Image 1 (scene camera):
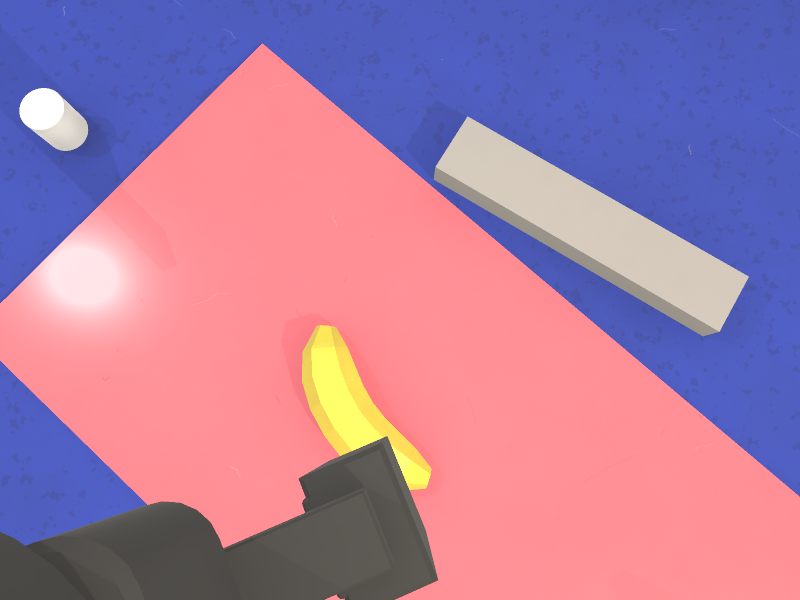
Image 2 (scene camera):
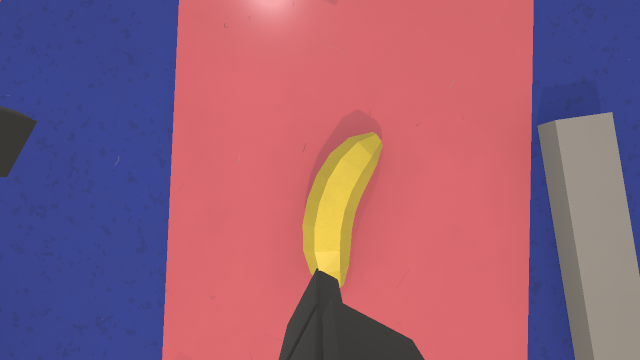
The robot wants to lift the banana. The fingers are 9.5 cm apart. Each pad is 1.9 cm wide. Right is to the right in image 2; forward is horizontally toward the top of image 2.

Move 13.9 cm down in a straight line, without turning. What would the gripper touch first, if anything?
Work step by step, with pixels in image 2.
Path of the gripper's tip: [161, 222] to [246, 206]
Height above the table: 13.1 cm to -0.7 cm
After 10.7 cm, a finger hits the banana at [318, 232].
Answer: The banana
